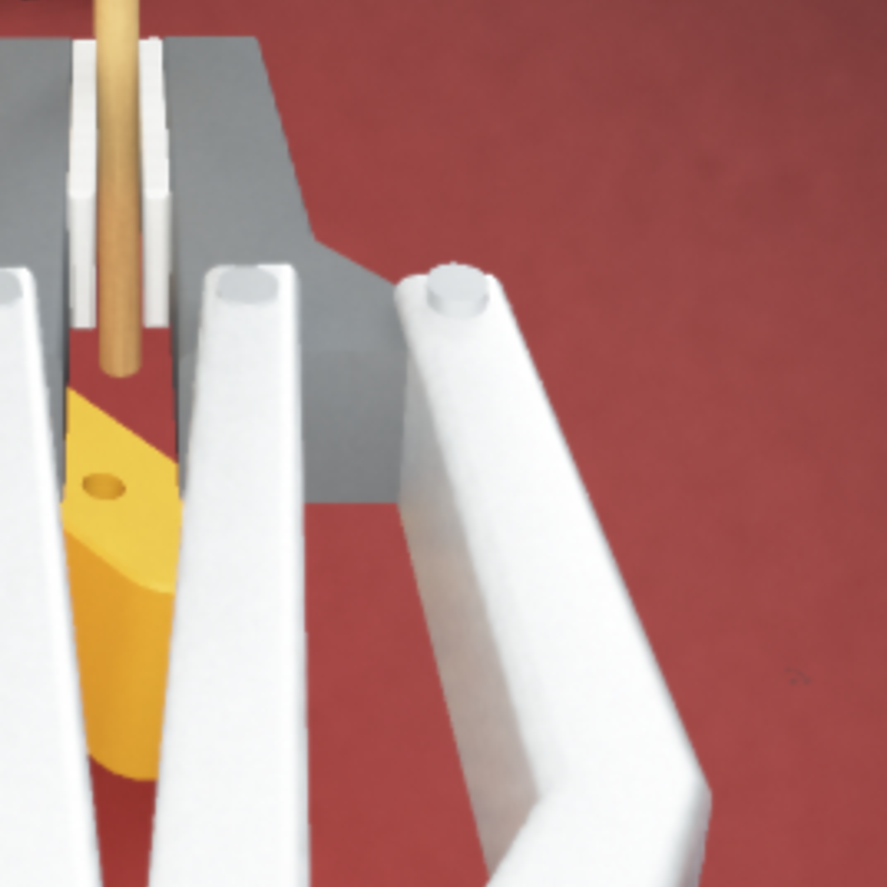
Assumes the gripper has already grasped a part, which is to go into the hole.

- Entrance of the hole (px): (103, 486)
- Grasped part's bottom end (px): (120, 365)
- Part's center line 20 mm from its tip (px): (118, 193)
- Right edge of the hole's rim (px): (125, 489)
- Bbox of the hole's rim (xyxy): [82, 472, 125, 500]
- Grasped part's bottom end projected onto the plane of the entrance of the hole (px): (98, 517)
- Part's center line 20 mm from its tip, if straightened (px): (146, 184)
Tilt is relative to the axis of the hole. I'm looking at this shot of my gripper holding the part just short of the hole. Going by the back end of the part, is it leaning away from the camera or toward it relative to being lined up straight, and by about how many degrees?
Toward the camera, 6.2°
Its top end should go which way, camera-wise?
Away from the camera.
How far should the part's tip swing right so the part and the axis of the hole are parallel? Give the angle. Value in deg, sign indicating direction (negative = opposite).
-7.2
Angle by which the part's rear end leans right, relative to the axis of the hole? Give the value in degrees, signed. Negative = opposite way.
-7.2
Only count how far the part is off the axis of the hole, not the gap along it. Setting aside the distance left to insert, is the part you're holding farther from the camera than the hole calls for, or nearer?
Nearer
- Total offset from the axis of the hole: 5.3 mm
